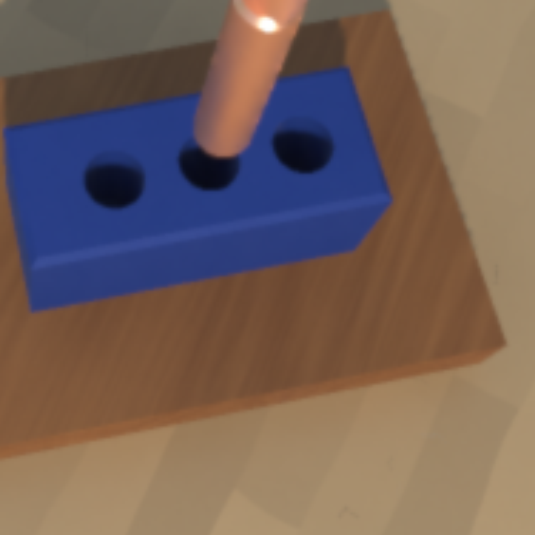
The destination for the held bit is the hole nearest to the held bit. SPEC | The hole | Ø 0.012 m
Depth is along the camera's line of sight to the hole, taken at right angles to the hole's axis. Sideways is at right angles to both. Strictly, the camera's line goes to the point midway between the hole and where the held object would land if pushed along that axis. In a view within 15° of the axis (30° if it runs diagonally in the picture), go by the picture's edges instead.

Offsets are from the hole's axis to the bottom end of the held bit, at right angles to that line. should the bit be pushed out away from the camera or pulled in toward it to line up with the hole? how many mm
pushed out away from the camera, 1.6 mm

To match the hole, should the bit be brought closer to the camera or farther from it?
Farther
